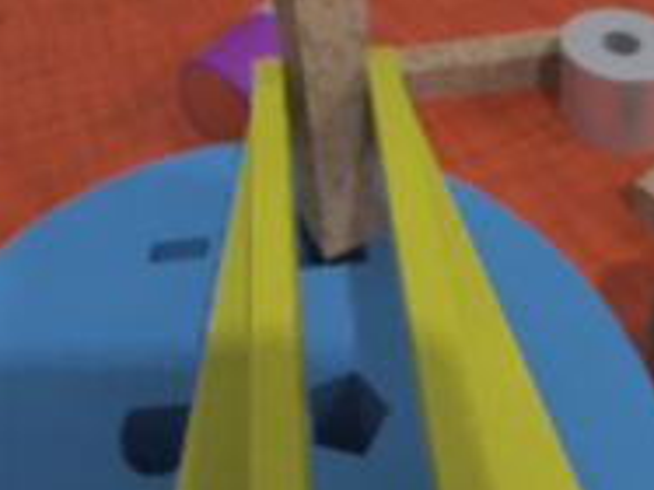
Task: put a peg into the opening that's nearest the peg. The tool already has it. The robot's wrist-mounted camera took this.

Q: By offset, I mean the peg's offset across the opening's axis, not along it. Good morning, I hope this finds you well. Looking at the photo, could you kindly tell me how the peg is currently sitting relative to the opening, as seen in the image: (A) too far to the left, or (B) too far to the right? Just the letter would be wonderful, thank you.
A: B

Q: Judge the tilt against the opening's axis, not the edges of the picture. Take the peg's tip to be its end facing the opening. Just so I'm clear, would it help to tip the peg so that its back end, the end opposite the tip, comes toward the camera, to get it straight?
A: Yes

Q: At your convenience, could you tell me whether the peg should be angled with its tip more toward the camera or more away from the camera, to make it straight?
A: Away

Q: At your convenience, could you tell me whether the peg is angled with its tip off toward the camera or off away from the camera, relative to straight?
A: Toward

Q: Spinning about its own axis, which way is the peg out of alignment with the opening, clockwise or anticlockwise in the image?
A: It's out anticlockwise.

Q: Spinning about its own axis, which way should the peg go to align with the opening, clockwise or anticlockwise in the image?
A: It should go clockwise.

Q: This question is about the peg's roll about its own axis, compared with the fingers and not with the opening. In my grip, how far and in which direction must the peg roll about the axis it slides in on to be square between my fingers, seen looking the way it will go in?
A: 21° clockwise

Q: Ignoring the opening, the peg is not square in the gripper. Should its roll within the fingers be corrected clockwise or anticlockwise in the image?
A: Clockwise

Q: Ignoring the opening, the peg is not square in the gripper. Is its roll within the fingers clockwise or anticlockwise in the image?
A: Anticlockwise
